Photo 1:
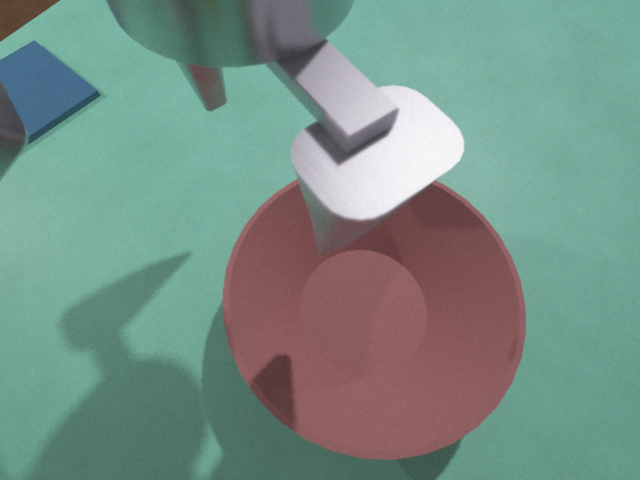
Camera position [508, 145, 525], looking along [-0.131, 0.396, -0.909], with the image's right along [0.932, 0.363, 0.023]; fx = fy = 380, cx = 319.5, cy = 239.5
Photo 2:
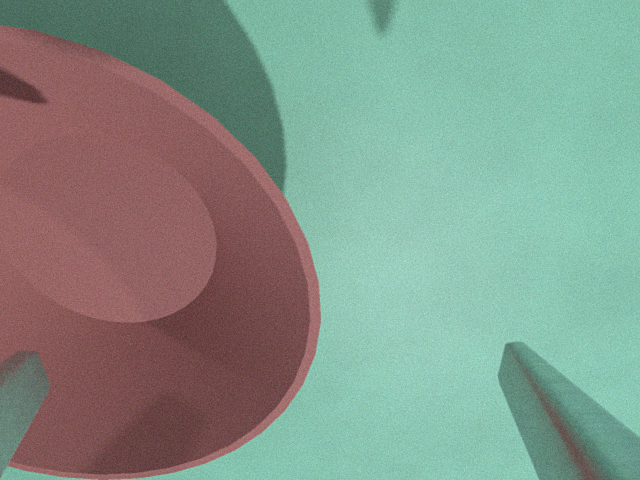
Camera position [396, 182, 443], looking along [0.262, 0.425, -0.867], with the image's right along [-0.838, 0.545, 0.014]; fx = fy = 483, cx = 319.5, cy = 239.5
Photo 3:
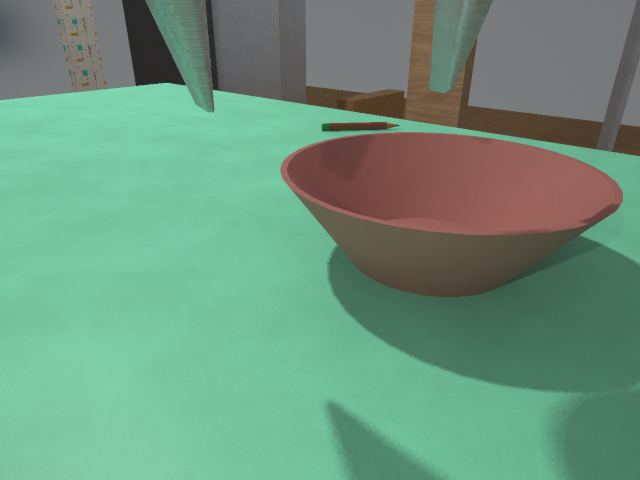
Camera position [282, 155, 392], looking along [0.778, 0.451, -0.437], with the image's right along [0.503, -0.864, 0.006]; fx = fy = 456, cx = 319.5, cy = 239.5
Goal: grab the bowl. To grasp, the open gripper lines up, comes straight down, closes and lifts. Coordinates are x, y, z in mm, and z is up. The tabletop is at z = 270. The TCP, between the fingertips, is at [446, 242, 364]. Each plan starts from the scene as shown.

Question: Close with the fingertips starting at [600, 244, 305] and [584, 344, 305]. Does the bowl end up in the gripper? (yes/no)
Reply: no

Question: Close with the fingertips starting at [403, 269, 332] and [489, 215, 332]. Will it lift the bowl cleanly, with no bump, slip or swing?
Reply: No.
